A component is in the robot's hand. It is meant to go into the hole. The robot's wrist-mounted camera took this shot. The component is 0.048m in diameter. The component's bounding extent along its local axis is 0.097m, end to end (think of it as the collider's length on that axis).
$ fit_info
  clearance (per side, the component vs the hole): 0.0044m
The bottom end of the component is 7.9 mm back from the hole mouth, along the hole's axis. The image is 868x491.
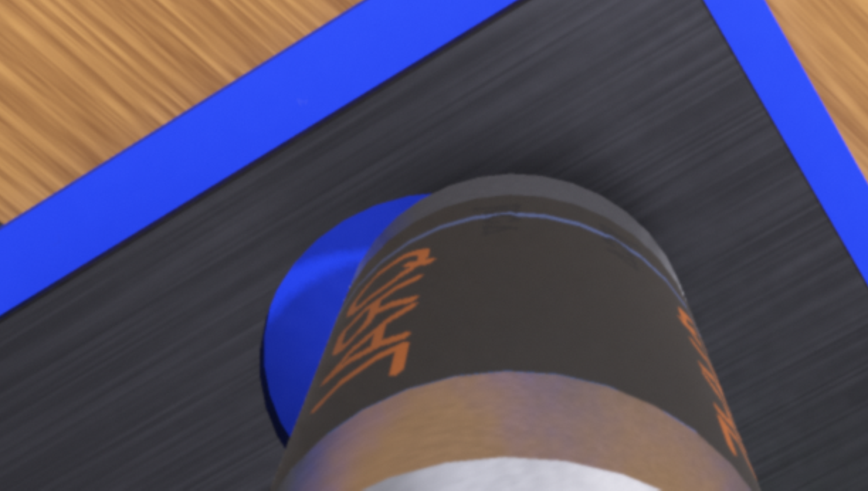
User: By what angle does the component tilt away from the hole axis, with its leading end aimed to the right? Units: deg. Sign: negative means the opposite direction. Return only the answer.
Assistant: 1.0
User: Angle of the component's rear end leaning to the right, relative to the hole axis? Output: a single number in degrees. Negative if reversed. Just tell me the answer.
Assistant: -1.0
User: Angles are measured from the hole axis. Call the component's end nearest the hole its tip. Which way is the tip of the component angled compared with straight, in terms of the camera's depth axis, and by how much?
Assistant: Away from the camera, 4.6°
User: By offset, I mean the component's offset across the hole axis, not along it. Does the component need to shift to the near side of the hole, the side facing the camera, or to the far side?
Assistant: far
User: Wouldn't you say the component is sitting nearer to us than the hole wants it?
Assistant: Yes
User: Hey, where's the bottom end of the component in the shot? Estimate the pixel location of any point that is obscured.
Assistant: (514, 337)
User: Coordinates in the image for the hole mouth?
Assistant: (450, 373)
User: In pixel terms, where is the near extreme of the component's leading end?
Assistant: (518, 185)
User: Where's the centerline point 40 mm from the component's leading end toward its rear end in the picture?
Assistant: (514, 475)
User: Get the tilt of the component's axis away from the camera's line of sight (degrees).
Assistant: 21.6°
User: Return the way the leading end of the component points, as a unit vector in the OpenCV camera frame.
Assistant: [0.04, -0.22, 0.98]
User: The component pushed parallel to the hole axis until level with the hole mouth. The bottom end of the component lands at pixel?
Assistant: (513, 313)
